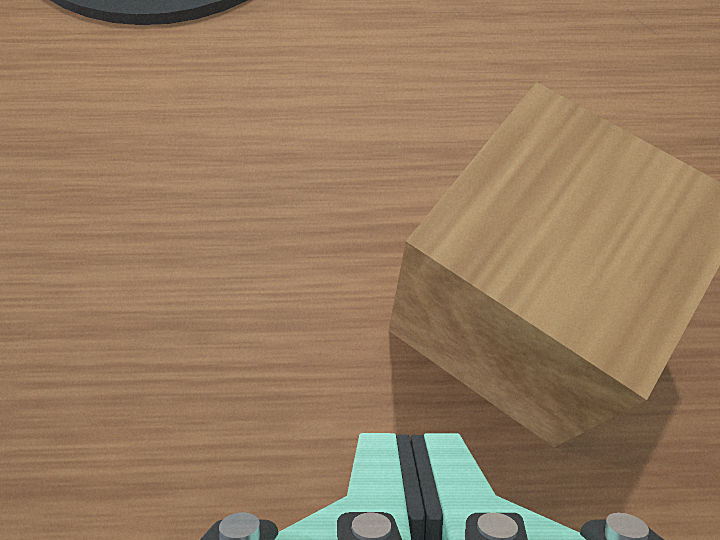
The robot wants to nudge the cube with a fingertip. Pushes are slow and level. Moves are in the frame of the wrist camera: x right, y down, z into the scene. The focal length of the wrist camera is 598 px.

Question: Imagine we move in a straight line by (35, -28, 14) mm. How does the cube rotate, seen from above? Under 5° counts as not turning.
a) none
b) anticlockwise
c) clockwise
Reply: b

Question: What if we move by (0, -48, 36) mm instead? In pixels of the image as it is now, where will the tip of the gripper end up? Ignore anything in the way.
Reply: (395, 204)

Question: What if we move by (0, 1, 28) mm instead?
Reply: (397, 432)
